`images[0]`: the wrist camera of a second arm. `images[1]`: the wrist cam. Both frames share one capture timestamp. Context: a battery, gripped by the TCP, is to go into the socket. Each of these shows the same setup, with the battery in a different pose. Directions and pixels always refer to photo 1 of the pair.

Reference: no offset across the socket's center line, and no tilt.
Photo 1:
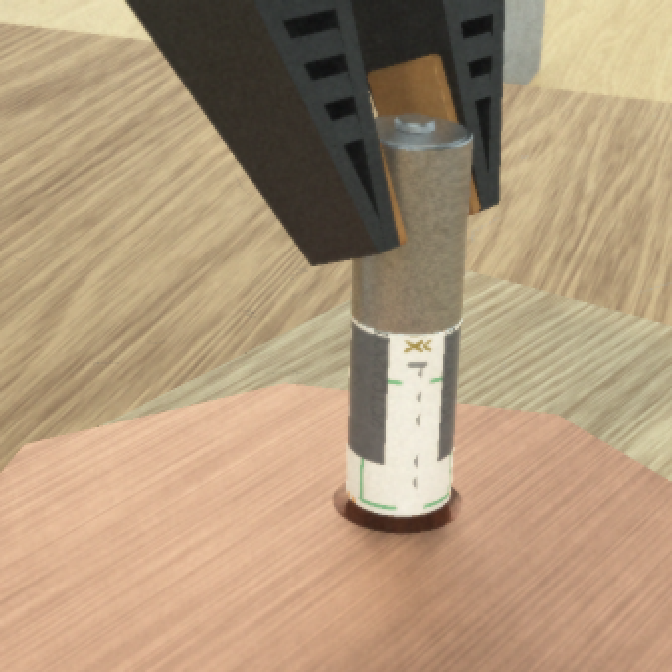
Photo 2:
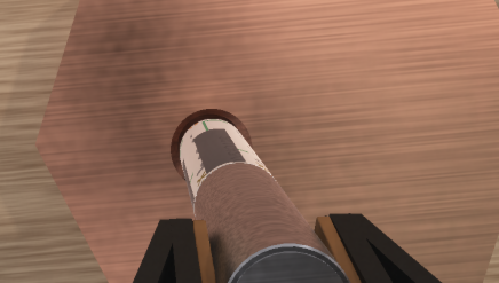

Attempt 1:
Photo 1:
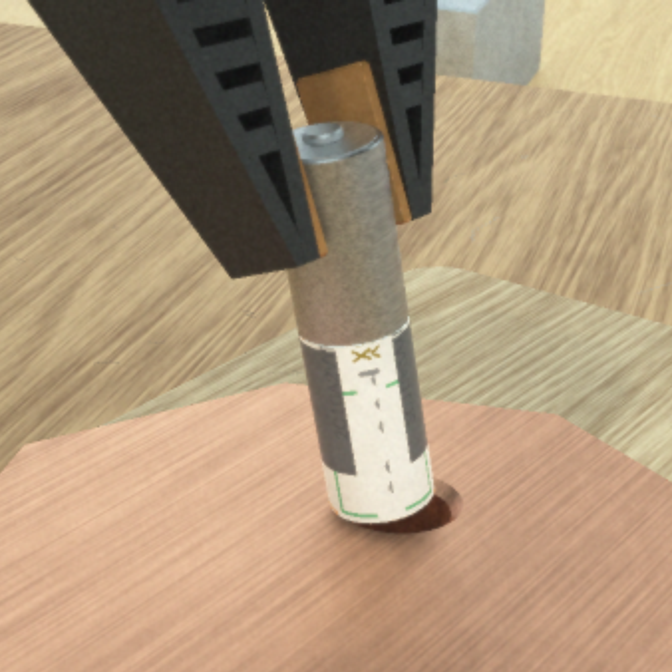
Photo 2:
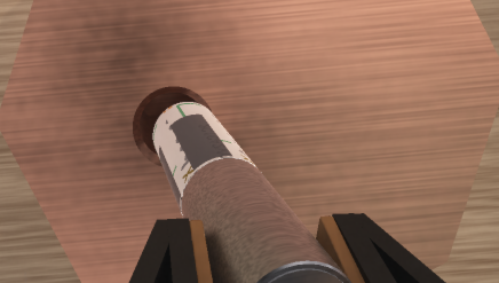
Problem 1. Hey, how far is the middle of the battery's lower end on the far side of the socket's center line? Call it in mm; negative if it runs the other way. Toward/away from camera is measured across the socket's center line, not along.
-1
